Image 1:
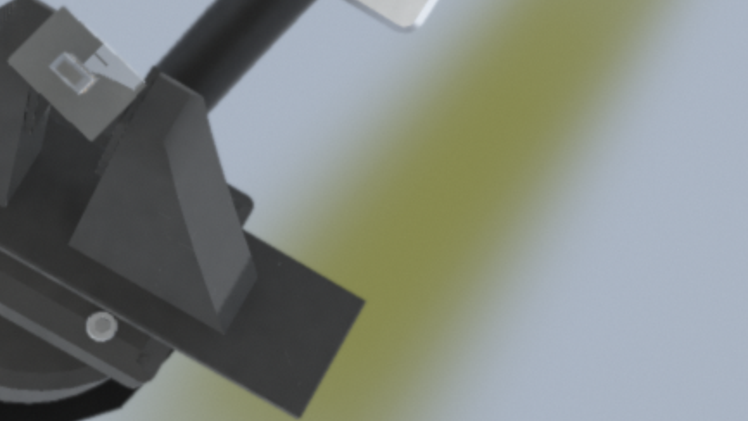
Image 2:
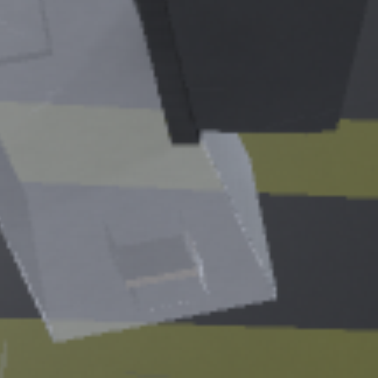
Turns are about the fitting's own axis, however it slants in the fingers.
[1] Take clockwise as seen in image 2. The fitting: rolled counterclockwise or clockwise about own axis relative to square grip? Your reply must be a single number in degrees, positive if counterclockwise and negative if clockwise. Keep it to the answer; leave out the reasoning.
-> 13
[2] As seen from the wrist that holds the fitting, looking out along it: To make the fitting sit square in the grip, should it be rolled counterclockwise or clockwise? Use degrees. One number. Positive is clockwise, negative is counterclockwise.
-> 13
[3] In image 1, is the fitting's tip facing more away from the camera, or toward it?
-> toward
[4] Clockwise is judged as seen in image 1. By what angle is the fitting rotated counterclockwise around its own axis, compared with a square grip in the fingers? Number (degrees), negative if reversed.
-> -13
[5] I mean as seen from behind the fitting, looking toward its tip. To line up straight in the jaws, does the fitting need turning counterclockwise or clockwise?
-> clockwise
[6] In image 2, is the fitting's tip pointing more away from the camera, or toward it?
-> away
